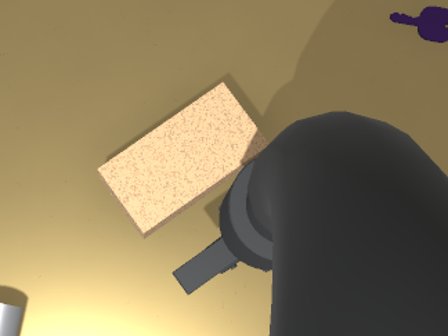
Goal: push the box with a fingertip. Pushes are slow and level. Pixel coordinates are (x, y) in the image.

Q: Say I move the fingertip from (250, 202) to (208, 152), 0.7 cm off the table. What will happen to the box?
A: It slides, and turns counterclockwise by about 15° (seen from above).
